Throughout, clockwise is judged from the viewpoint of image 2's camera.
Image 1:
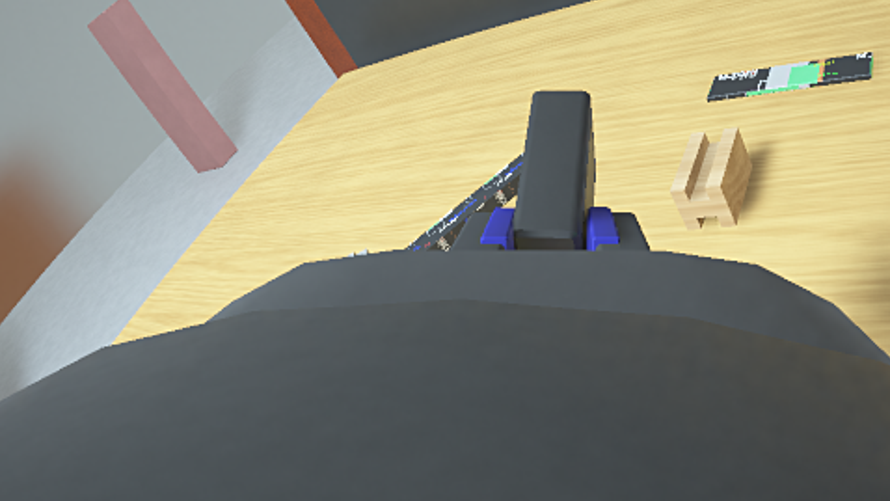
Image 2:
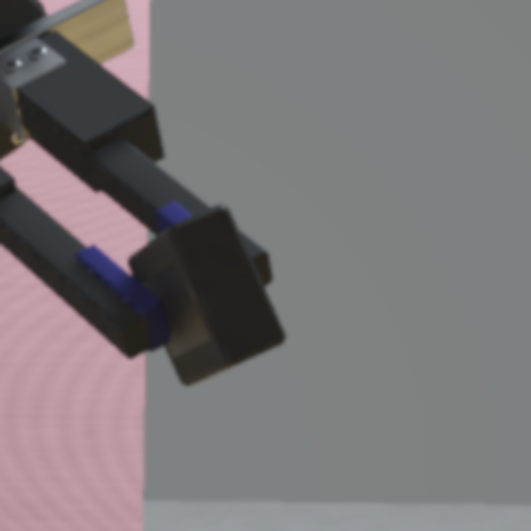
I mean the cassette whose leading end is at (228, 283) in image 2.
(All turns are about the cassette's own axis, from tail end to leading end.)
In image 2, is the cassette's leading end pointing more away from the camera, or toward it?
Toward
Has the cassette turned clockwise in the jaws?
Yes
